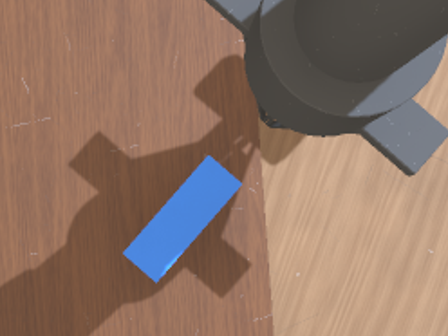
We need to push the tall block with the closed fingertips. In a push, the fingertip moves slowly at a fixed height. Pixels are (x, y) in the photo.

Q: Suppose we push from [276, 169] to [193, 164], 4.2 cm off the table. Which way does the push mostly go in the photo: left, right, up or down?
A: left

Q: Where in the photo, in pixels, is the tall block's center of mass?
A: [179, 221]

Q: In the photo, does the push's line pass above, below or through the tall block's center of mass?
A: Above it

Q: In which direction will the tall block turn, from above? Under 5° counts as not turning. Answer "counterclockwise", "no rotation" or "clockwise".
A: counterclockwise
